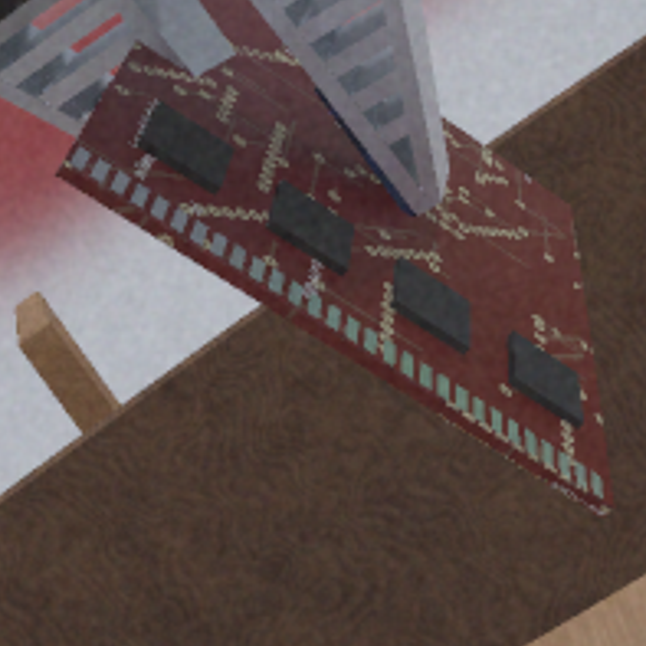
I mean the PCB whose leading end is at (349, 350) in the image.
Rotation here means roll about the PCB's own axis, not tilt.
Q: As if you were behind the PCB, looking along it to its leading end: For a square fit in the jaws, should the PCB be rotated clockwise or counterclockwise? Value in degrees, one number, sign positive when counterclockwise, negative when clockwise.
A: 20.2
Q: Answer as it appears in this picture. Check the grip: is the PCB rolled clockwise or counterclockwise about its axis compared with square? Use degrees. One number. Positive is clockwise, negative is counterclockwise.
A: -20.2
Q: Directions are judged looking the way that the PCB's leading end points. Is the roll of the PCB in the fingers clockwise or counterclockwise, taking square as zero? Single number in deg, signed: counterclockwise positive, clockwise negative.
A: -20.2
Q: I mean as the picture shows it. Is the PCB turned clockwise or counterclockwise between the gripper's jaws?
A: counterclockwise
